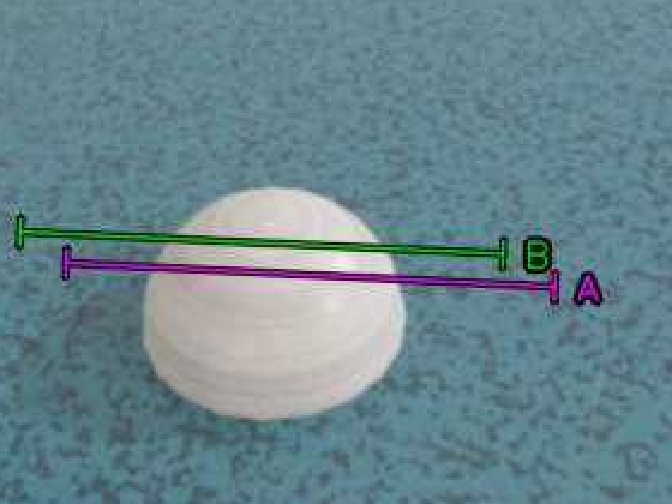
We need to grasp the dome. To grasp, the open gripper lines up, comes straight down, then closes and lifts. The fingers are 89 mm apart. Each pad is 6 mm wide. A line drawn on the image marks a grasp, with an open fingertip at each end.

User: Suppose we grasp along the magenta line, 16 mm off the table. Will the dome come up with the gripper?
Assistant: No
